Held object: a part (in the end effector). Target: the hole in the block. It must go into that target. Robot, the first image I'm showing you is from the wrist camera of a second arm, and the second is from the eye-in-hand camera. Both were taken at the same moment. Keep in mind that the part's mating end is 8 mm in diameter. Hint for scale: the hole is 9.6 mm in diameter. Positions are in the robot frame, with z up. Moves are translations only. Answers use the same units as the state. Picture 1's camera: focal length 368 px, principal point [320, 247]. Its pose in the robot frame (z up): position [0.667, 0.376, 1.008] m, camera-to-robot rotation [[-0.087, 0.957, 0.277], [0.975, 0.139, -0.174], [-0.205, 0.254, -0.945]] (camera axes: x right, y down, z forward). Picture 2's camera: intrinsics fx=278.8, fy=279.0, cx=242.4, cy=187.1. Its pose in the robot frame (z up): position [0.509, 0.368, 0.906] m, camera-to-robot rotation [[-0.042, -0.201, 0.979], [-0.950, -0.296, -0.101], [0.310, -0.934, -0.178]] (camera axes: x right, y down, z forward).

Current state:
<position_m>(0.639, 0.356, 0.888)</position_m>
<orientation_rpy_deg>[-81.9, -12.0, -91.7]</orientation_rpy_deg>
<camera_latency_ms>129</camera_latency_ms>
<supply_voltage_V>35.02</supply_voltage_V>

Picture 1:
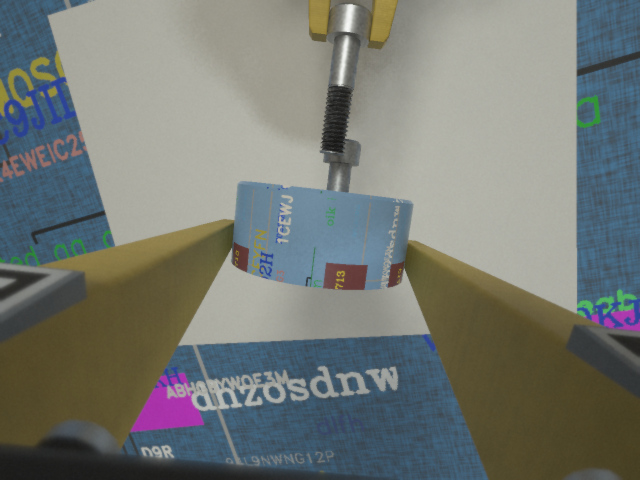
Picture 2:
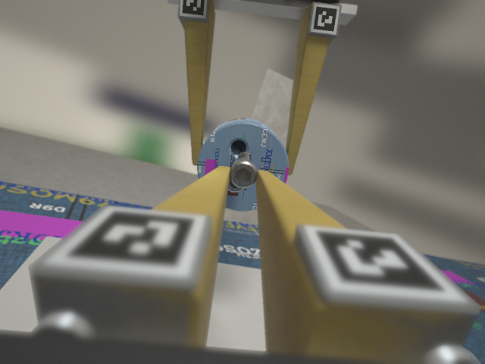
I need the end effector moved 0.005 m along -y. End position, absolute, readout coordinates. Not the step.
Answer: (0.639, 0.351, 0.888)
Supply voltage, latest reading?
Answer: 35.02 V
